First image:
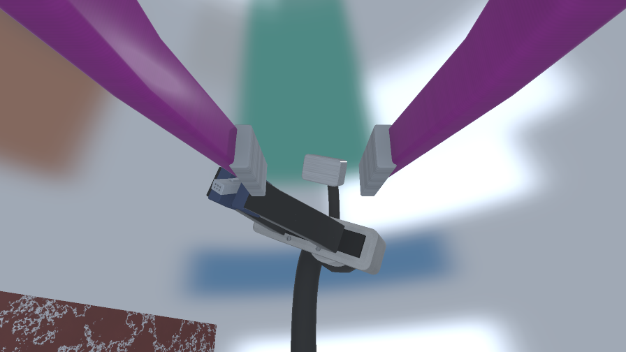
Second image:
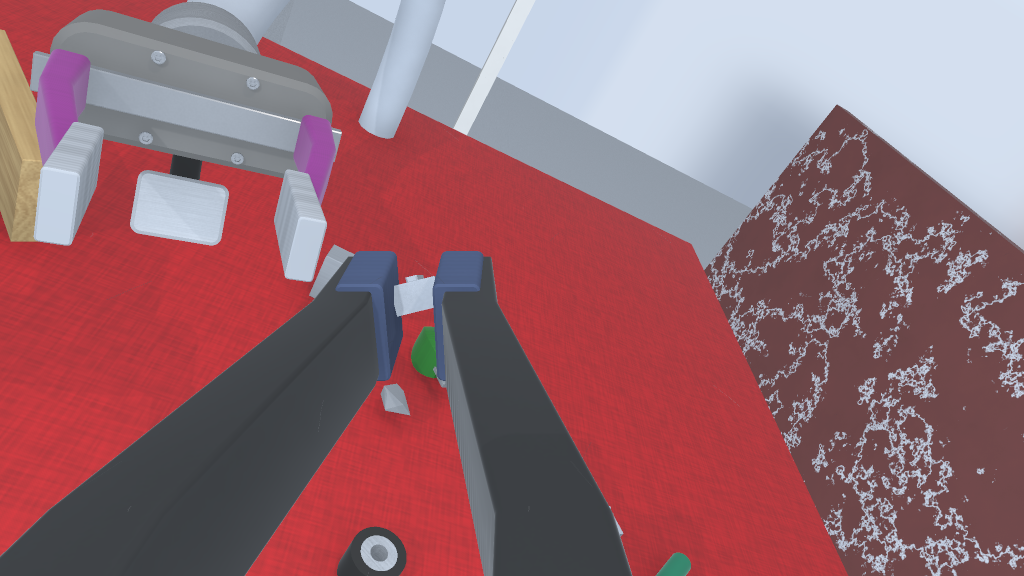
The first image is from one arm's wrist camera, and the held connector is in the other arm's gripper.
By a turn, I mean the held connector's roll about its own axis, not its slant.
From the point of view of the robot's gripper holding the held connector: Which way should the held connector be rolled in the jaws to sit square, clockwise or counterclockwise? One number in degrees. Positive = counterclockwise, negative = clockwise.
-13.9
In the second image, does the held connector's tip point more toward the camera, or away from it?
away
